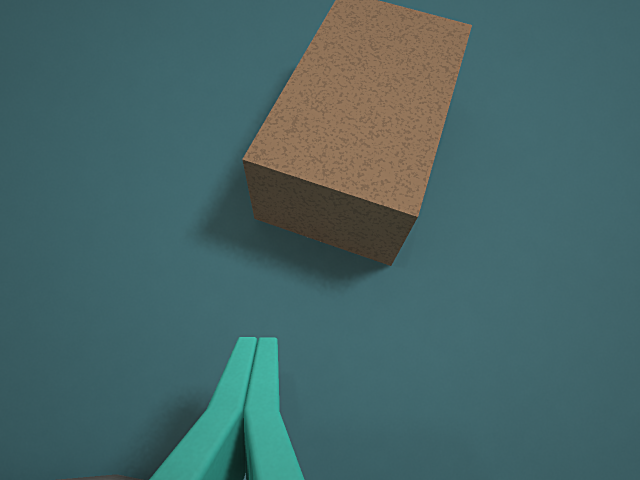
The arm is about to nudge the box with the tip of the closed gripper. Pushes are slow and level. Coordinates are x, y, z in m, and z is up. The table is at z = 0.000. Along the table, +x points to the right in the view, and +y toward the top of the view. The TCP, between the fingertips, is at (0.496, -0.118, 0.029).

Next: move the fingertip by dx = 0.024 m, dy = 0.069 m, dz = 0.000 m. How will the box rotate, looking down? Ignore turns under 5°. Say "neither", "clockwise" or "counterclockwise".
neither
